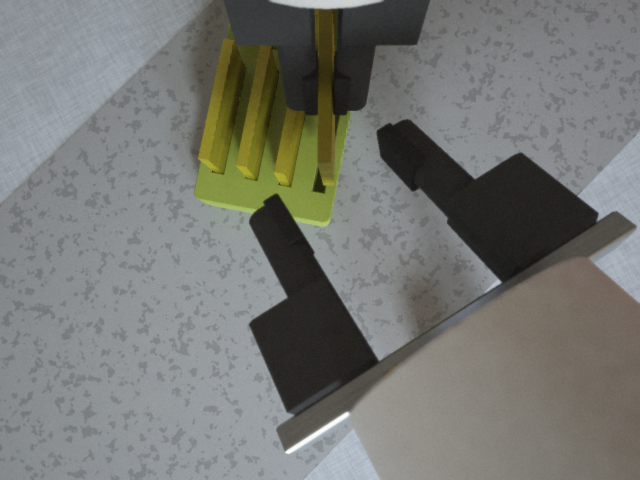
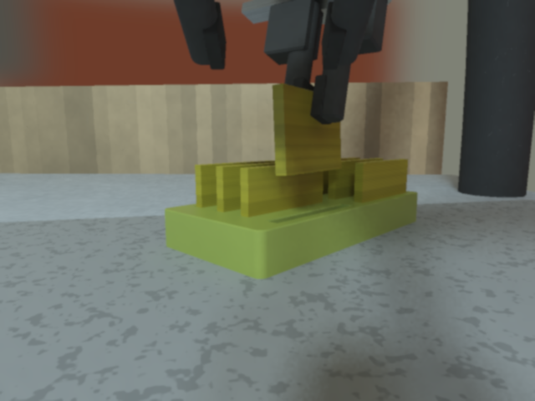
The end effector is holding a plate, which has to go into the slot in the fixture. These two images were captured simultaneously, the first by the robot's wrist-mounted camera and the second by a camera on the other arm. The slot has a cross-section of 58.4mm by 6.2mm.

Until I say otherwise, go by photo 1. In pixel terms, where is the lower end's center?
(329, 124)

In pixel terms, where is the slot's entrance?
(328, 136)

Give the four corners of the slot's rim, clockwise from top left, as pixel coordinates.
(333, 80), (345, 82), (324, 192), (312, 190)

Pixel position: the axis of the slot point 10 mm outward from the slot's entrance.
(329, 129)

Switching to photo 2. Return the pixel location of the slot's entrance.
(313, 212)

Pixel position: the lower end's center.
(312, 171)

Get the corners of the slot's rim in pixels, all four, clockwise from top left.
(266, 220), (341, 204), (351, 205), (277, 222)

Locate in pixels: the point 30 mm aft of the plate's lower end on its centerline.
(310, 106)

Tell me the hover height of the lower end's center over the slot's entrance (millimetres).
19.5 mm

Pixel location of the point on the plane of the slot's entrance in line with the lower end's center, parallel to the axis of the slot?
(312, 212)

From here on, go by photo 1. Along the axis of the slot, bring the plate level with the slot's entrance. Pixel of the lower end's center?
(328, 138)

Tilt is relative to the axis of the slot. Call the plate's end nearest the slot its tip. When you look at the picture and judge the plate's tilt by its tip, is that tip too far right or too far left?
The tip is too far right.

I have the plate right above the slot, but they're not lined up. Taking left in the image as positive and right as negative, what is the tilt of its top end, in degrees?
3.2°

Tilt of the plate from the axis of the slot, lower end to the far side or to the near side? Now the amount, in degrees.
Near side, 0.6°

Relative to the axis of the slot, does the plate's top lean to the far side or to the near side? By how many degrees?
Far side, 0.6°

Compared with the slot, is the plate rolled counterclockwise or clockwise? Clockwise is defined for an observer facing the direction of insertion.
Counterclockwise

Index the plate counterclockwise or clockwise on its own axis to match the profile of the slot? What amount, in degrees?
Clockwise, 10.5°

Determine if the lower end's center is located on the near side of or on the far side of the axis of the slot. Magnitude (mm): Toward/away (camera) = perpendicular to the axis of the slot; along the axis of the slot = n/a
Near side, 1.3 mm

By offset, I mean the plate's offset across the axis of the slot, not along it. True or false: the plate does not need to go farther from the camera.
False

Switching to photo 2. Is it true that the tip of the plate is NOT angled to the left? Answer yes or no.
yes

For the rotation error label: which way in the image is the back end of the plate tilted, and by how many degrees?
Left, 2.5°
